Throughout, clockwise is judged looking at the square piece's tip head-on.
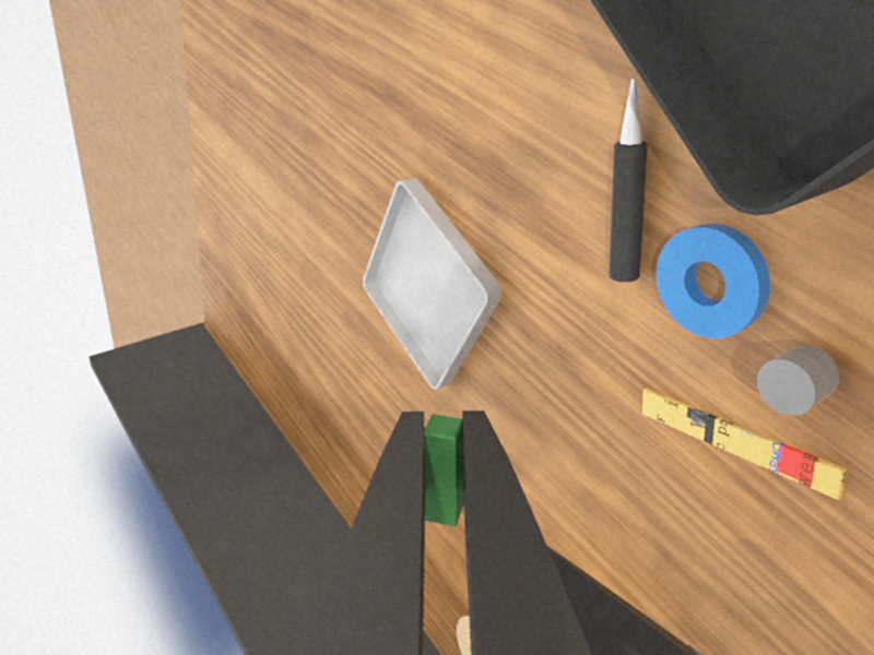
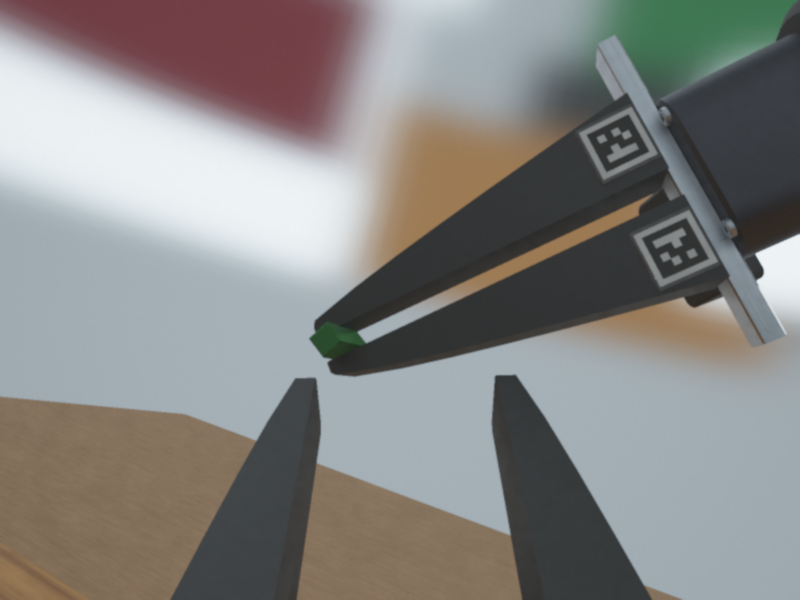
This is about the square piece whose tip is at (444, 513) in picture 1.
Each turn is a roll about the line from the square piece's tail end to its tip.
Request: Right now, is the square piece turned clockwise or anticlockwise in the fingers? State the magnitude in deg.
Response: anticlockwise, 17 degrees
